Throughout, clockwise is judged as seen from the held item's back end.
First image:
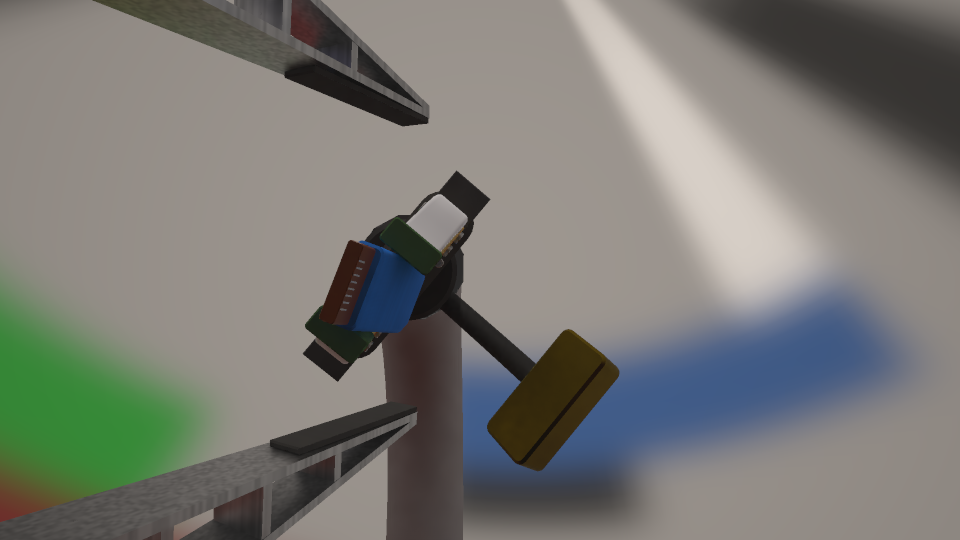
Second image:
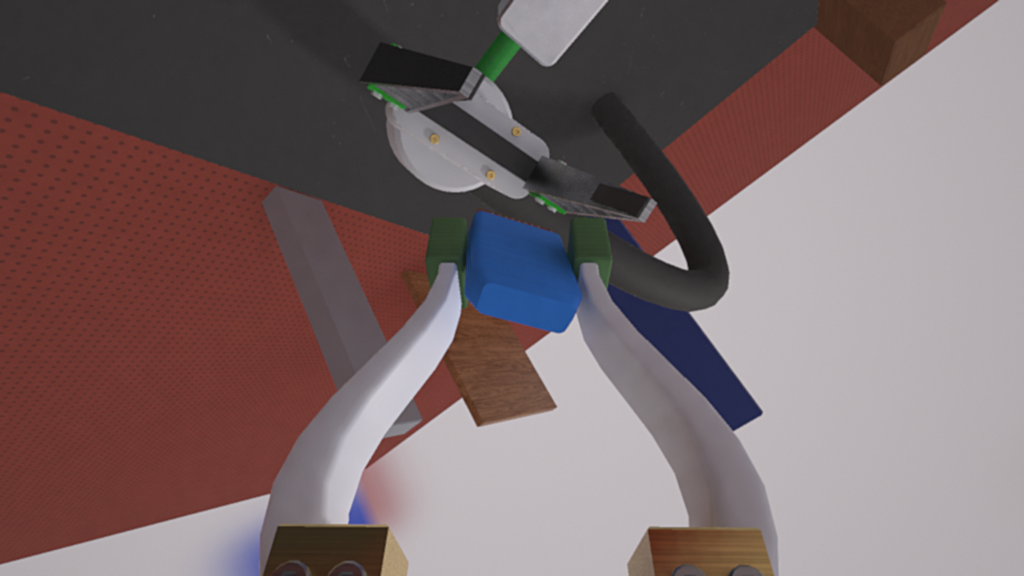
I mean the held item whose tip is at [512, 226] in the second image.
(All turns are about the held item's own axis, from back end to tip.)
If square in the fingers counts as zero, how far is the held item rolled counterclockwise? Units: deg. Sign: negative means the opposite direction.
-18.9
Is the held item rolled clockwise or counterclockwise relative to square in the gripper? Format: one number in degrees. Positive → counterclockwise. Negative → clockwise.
-18.9
